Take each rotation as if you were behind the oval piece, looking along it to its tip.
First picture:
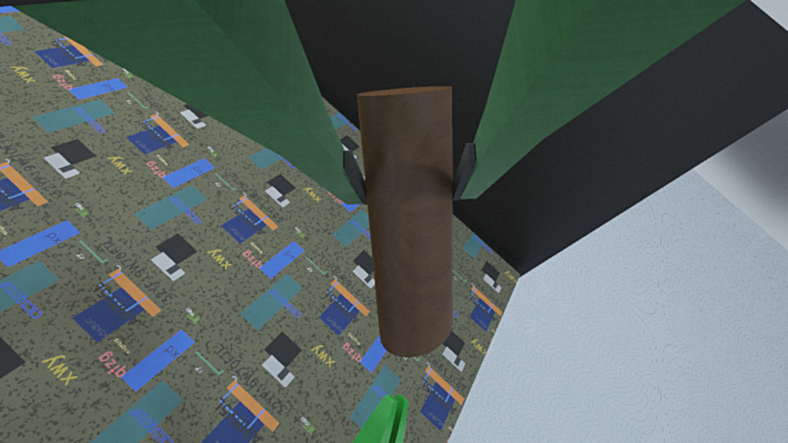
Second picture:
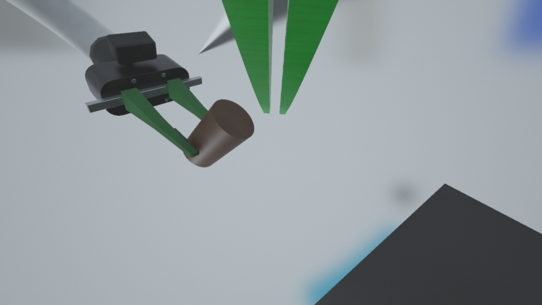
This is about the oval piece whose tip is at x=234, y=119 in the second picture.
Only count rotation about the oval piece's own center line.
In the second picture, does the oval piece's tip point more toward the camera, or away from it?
toward
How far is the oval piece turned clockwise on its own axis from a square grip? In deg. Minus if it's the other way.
26
